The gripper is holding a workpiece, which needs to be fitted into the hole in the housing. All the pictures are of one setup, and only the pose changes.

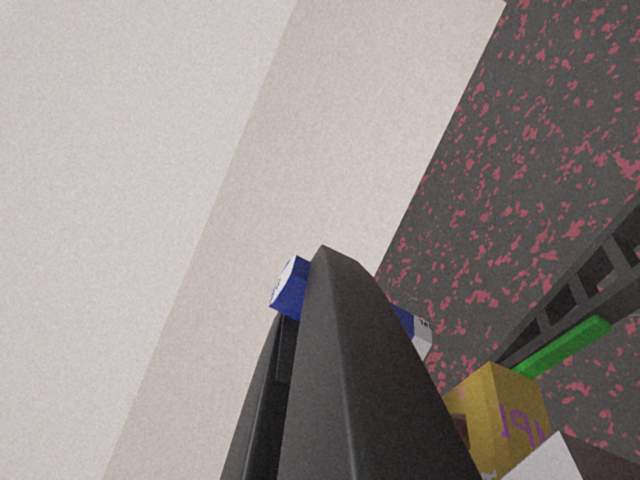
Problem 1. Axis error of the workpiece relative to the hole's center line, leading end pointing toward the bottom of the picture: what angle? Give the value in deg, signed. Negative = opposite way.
+2.8
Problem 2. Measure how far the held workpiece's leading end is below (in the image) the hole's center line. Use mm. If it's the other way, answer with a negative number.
-18.1
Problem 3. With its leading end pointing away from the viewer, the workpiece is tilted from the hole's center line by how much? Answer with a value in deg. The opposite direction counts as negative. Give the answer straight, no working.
-2.6
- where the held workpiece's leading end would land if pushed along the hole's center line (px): (437, 357)

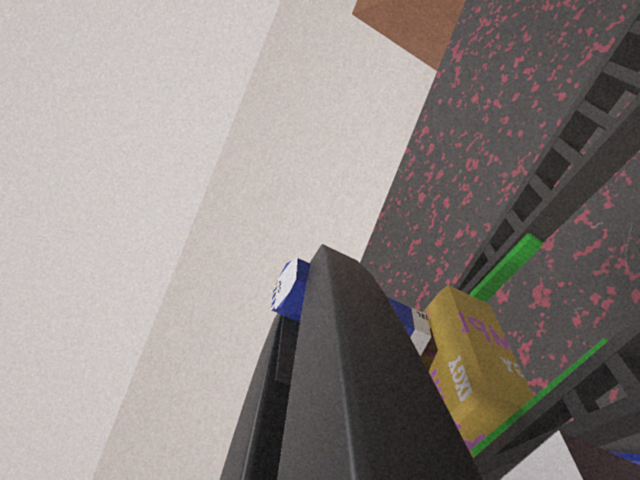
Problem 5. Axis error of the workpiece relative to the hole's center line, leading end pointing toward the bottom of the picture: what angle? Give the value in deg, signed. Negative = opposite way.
-0.8
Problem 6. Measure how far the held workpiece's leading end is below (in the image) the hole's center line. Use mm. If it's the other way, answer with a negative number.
-4.2
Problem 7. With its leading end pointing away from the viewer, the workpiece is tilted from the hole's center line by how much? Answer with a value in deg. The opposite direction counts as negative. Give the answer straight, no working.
+4.3
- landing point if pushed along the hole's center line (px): (416, 339)

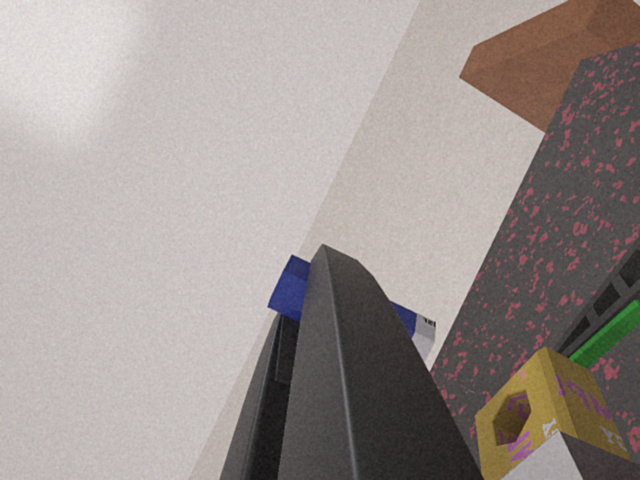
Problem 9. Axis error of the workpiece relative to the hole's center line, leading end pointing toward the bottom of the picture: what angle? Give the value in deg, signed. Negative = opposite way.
-3.7
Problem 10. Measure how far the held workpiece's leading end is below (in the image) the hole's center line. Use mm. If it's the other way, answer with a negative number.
-4.5
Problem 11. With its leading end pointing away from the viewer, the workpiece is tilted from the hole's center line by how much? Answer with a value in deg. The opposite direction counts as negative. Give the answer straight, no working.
-2.4
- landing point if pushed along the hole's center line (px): (522, 403)

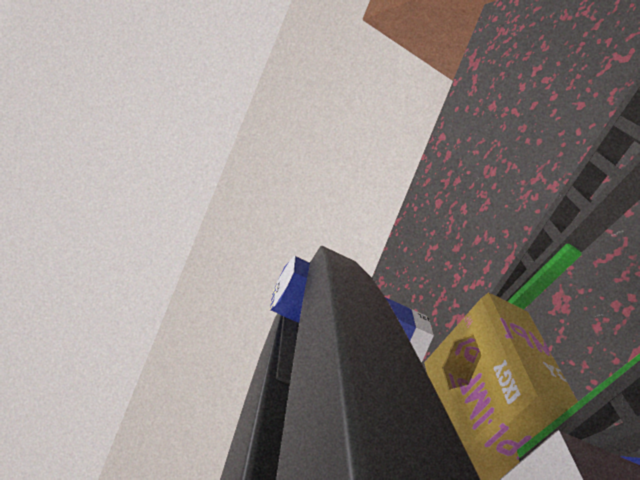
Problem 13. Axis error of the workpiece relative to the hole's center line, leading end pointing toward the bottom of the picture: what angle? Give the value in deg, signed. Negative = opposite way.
0.0
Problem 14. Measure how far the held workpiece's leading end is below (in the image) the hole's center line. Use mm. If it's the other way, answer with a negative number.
0.0
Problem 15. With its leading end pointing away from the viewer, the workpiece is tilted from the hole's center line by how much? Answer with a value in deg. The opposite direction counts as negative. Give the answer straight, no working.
0.0
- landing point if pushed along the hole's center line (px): (460, 361)

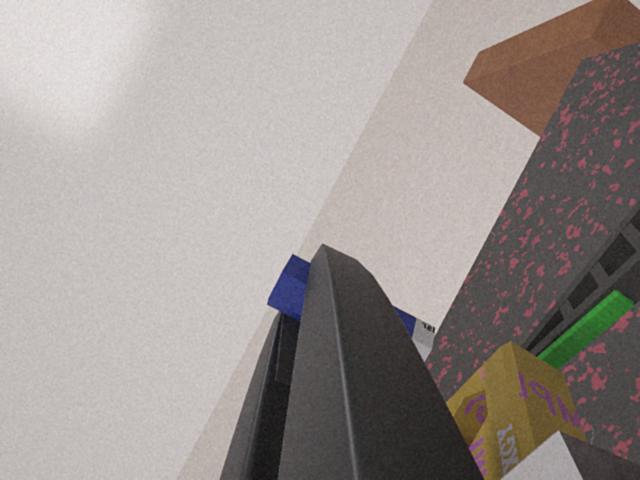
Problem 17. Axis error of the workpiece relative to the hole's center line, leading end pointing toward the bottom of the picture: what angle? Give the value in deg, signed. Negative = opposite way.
-3.9
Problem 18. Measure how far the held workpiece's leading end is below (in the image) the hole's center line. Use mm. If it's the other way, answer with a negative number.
-8.2
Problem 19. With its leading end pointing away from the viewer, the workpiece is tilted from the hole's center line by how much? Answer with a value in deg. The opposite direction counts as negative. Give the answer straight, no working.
-3.1
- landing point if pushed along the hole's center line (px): (460, 376)

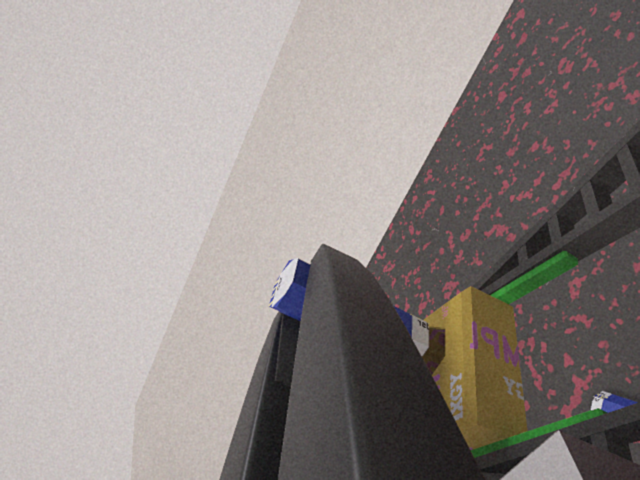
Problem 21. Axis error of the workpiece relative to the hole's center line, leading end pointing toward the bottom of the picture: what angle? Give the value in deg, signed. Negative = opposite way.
+1.7
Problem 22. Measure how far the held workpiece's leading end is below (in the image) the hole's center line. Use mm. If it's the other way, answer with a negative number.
-0.3
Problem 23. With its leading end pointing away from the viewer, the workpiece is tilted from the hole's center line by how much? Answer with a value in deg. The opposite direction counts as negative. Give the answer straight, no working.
+2.7
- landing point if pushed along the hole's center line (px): (428, 351)

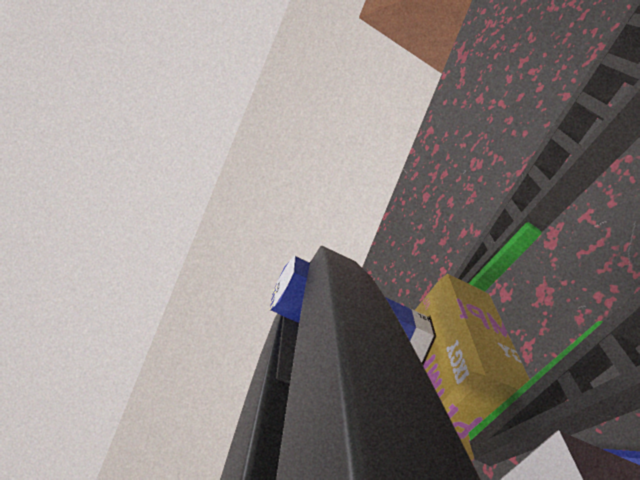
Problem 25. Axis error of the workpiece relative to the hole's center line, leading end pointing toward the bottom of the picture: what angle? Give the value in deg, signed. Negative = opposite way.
0.0
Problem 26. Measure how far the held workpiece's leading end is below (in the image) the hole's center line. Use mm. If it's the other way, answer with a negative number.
-0.4
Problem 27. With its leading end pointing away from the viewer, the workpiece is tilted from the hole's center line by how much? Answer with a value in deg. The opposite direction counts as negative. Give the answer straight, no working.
0.0
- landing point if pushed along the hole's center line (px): (417, 342)

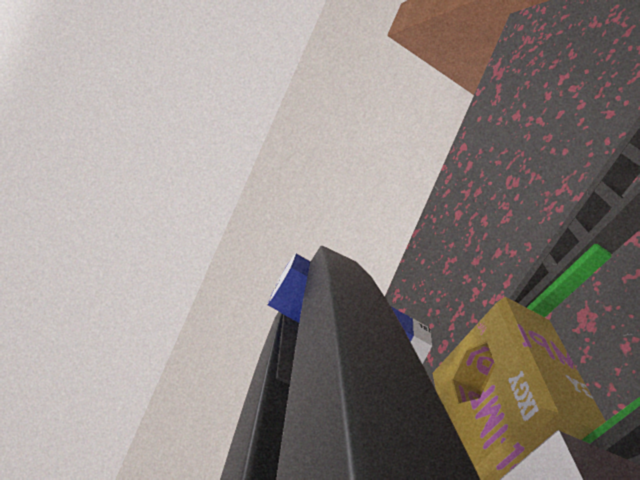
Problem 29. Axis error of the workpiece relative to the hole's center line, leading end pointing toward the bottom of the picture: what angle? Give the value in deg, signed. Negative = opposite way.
+2.9
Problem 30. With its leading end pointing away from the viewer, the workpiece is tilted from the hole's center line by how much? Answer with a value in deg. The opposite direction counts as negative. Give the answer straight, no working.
-4.0
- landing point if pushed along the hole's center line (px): (451, 370)
